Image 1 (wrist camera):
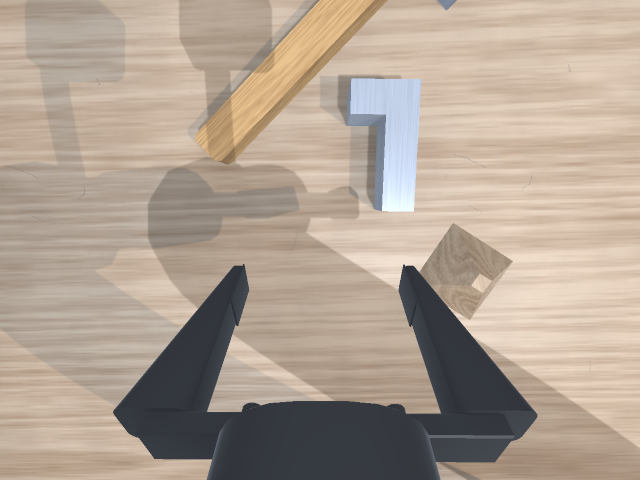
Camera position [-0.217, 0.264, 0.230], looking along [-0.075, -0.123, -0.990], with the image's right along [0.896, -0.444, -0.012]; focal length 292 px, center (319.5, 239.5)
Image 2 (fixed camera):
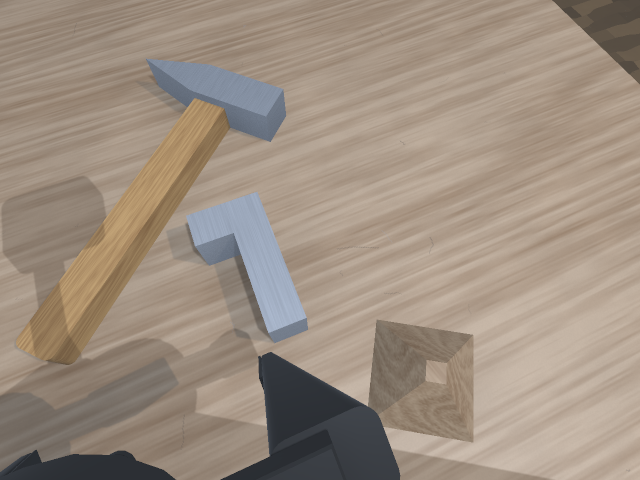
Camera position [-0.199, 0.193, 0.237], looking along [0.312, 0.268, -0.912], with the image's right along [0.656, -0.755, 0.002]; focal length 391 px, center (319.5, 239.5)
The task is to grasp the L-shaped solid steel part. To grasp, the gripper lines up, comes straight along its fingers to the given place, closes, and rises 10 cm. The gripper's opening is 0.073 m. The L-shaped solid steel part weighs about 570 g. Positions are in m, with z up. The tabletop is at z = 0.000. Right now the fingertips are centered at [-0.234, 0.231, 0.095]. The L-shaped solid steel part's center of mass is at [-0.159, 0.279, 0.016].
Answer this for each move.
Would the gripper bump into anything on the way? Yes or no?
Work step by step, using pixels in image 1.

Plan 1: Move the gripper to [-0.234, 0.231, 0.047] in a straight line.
Path of the gripper's tip: [323, 277] to [323, 257]
Height above the table: 0.095 m to 0.047 m
Nothing is in the way.
Answer: No
